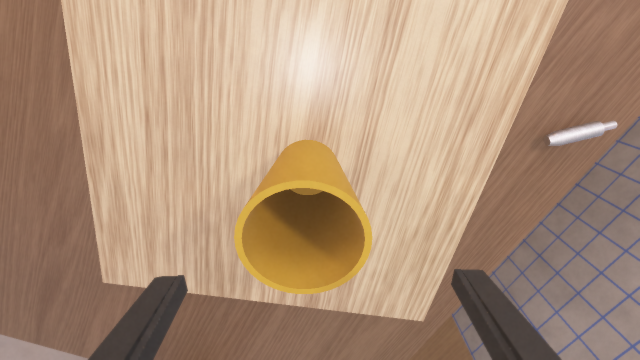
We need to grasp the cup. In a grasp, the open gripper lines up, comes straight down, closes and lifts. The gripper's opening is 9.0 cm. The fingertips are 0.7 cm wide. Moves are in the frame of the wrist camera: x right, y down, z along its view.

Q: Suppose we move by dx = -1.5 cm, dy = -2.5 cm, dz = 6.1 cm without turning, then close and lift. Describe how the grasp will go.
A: It's held firmly, and lifts cleanly.
